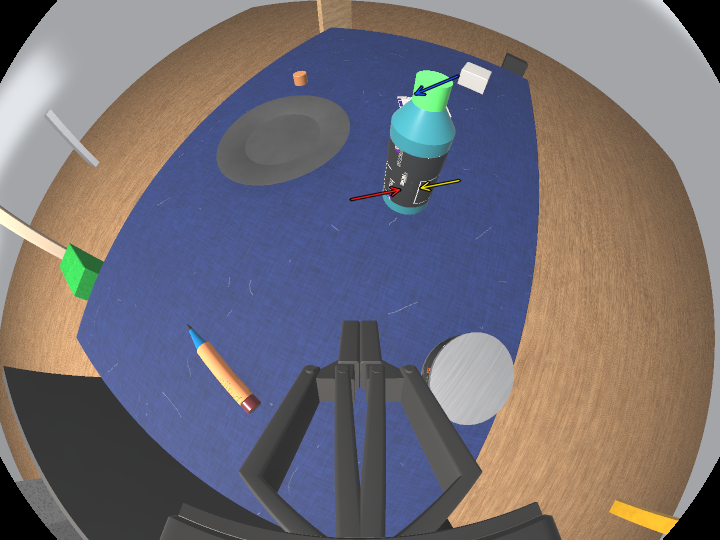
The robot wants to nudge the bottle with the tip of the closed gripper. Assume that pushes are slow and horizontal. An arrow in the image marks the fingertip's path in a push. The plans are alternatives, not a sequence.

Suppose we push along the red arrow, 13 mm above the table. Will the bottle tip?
No.

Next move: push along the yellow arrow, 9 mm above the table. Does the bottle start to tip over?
No

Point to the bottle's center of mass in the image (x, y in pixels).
[415, 157]
